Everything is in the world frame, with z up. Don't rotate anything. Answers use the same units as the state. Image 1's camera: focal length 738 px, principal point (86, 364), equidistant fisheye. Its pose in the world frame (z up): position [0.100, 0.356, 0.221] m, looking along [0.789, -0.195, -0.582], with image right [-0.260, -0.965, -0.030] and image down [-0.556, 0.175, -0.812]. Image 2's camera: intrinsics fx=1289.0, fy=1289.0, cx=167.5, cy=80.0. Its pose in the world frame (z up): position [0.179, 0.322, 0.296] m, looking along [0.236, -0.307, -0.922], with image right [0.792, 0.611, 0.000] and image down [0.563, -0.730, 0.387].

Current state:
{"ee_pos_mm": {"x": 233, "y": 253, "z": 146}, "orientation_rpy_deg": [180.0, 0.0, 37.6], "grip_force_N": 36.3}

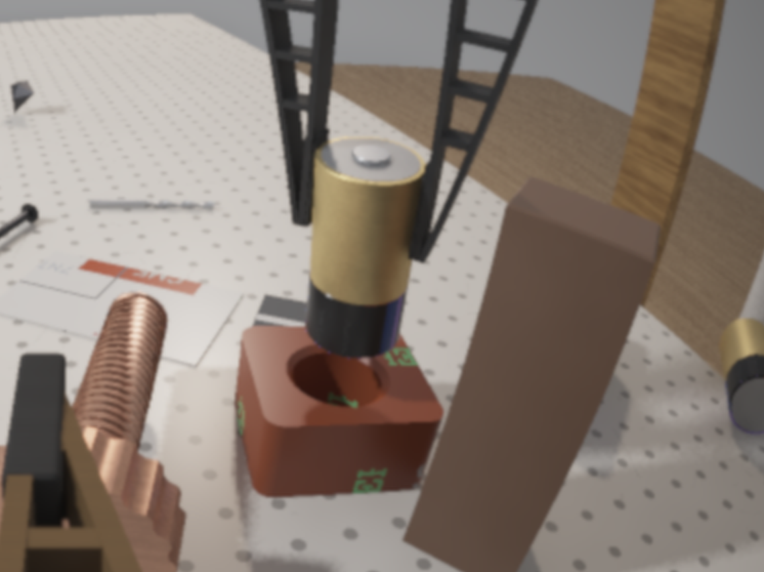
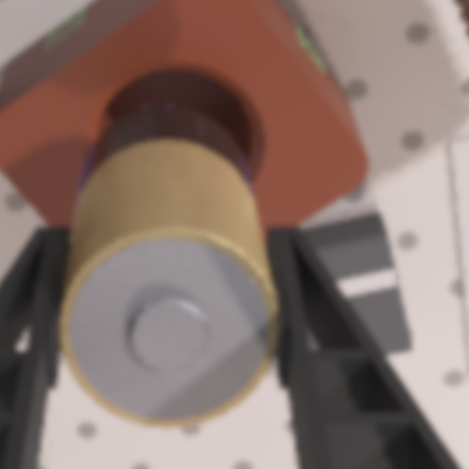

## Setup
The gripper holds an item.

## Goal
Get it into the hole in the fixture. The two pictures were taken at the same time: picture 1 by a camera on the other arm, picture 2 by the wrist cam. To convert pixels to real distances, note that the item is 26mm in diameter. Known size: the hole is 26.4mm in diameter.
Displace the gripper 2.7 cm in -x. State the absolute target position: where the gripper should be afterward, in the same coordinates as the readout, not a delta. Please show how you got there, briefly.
Now at {"x": 233, "y": 253, "z": 146}
Move by {"x": -27, "y": 0, "z": 0}
x: 233 - 27 = 206
y: 253 + 0 = 253
z: 146 + 0 = 146
Answer: {"x": 206, "y": 253, "z": 146}

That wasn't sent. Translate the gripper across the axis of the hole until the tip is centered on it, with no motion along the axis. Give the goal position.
{"x": 235, "y": 253, "z": 146}
